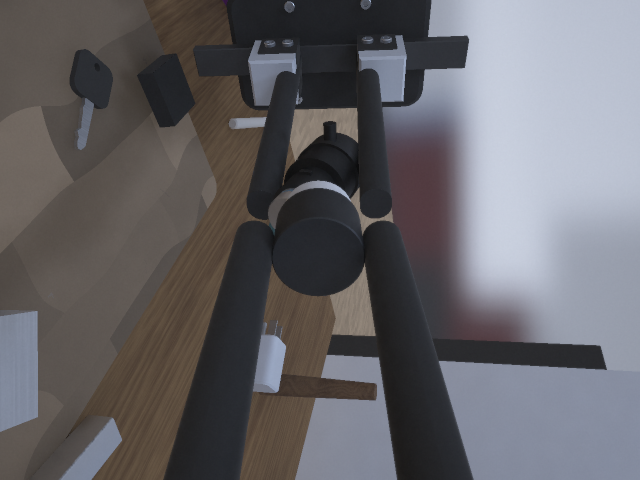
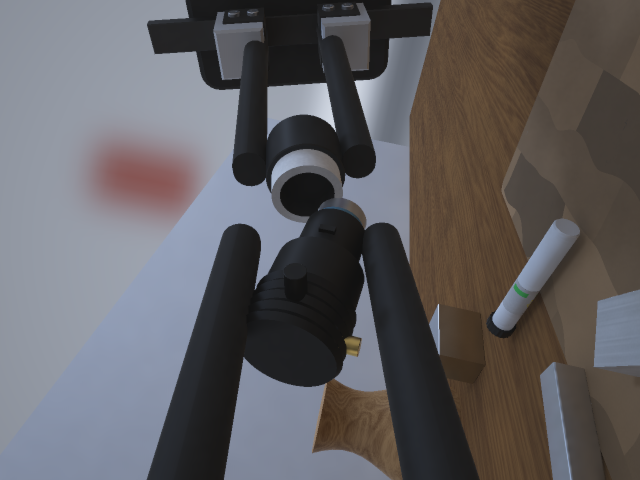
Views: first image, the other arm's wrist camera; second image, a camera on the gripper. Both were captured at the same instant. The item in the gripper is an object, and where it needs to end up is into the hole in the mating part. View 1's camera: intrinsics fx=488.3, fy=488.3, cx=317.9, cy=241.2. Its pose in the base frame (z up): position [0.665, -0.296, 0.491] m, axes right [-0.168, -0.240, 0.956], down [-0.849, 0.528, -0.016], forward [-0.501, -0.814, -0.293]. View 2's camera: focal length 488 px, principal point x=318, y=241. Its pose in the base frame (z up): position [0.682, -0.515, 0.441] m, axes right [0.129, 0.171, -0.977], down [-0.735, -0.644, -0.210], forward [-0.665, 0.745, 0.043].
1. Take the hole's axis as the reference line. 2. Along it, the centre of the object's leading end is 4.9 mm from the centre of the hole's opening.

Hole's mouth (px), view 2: x=307, y=195
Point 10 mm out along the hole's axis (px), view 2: x=309, y=219
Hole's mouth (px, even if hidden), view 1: x=318, y=212
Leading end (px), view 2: x=342, y=217
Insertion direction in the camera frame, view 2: [-0.07, -0.68, 0.73]
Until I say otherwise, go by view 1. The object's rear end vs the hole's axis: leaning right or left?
Right
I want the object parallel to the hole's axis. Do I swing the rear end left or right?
Left
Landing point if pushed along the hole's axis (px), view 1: x=287, y=226
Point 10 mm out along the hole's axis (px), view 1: x=318, y=197
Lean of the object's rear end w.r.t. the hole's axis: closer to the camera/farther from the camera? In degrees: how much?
3° closer
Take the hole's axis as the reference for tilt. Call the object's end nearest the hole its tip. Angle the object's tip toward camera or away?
toward
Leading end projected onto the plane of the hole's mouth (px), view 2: x=340, y=206
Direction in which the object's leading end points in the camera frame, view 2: [0.29, -0.65, 0.71]
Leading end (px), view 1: x=288, y=218
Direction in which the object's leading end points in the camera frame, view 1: [-0.36, 0.49, -0.80]
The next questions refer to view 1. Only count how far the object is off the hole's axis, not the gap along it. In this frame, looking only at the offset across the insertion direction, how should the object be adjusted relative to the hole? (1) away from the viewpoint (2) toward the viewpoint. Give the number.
2
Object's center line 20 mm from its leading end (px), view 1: x=313, y=190
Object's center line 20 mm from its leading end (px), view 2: x=321, y=269
